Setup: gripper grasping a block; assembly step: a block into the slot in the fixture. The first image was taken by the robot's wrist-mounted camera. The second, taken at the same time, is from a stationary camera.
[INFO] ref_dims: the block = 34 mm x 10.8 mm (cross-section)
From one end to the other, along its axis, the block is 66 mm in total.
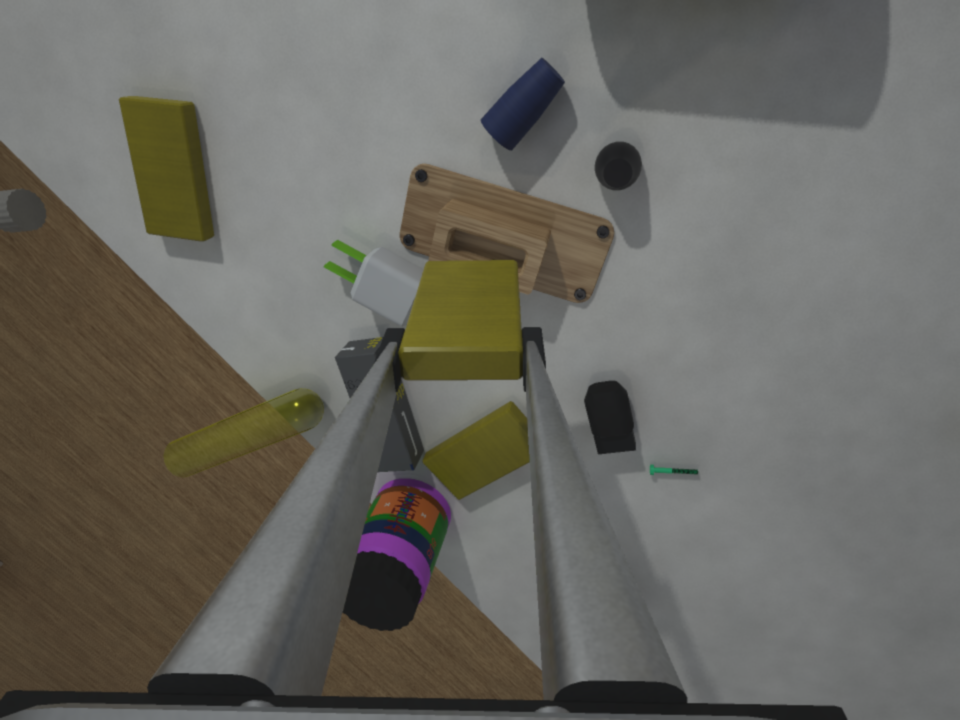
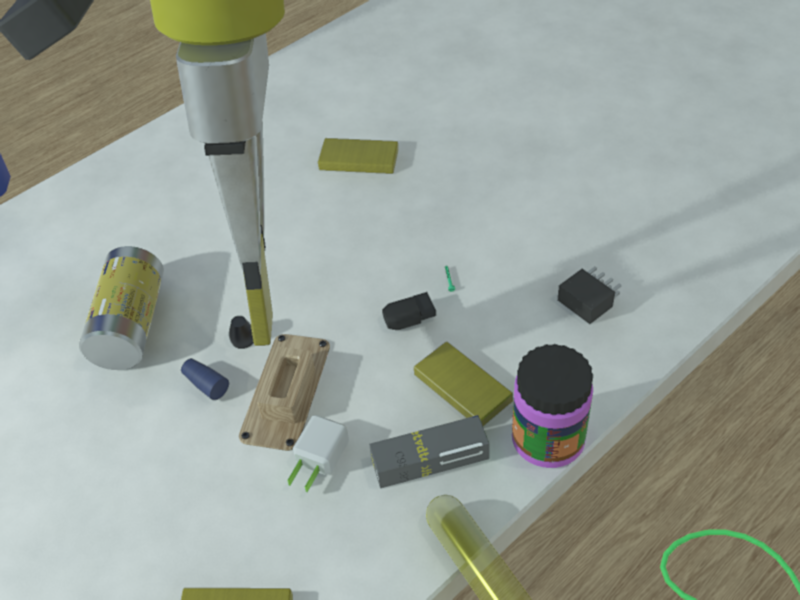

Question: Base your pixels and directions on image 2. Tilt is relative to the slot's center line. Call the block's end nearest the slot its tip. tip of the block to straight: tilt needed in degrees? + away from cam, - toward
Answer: +9°

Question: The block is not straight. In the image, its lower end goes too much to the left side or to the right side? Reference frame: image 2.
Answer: left

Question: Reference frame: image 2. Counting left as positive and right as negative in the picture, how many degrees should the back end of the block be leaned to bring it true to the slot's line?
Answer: 4°

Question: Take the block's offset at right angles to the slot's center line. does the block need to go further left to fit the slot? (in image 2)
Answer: no

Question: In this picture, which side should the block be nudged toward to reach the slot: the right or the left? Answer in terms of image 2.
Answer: It should be nudged toward the right.

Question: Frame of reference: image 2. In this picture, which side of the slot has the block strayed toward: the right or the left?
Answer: It has strayed toward the left.

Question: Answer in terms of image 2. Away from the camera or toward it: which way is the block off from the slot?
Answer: away

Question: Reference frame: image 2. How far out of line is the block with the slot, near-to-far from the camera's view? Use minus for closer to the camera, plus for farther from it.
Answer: +5.5 mm

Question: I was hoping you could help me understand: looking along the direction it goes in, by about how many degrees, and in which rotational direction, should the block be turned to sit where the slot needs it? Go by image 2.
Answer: 15° clockwise
